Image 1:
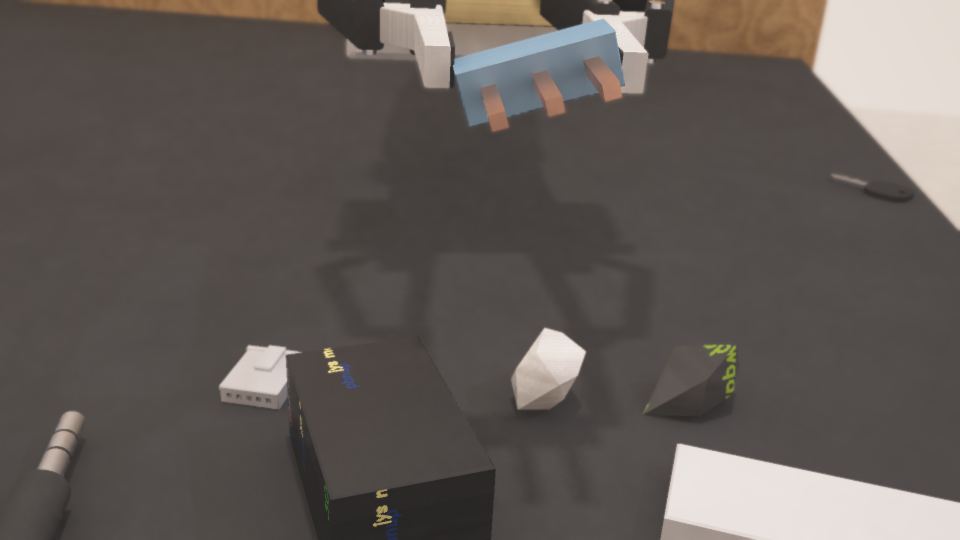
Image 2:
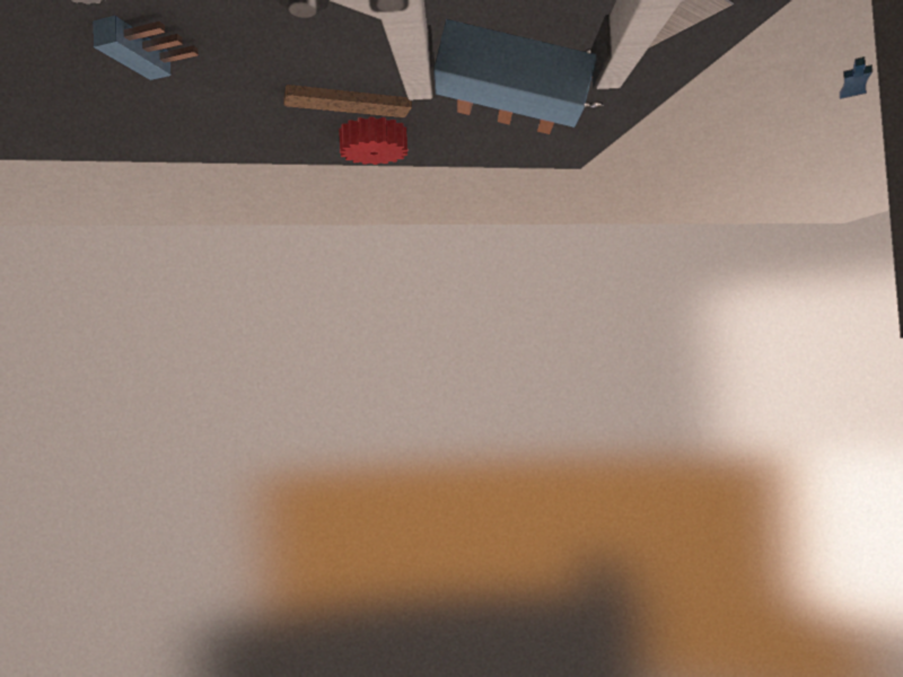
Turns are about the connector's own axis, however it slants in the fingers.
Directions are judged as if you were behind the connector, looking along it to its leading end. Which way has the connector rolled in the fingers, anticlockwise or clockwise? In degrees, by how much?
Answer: 16.9° clockwise
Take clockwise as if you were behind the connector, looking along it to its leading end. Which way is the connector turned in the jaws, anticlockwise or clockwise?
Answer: clockwise
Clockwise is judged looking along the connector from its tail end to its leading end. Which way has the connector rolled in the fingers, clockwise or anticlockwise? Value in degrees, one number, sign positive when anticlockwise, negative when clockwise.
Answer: -16.9
